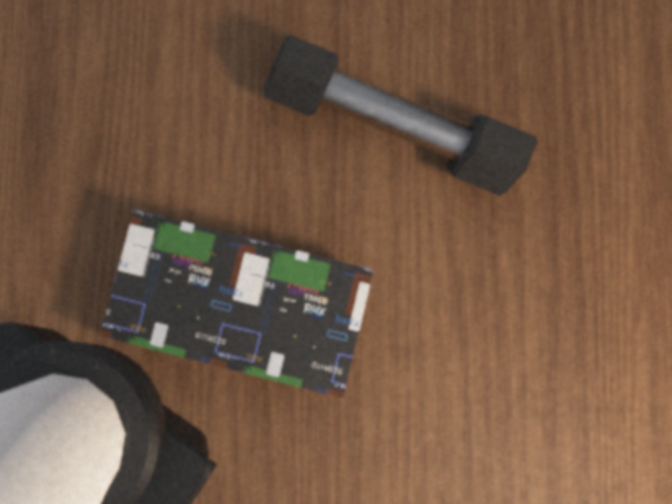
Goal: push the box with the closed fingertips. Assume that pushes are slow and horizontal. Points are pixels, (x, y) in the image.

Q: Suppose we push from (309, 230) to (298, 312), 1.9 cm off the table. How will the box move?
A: It slides, and turns clockwise by about 25° (seen from above).
